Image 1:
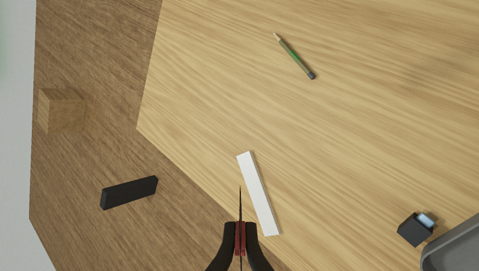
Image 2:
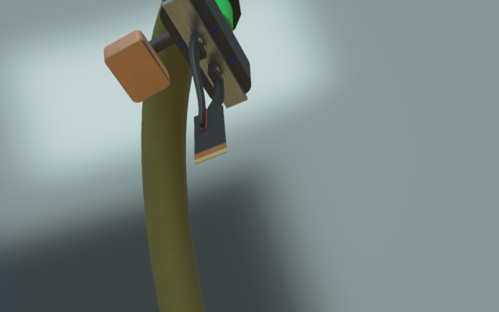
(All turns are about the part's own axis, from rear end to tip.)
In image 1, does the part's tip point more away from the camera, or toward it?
away
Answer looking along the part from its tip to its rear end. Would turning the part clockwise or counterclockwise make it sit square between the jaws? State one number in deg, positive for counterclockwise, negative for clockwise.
3
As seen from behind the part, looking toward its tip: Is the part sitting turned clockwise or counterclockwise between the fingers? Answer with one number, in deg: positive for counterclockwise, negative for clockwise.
3
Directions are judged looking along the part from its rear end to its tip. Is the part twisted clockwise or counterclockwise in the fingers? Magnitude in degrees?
counterclockwise, 3 degrees
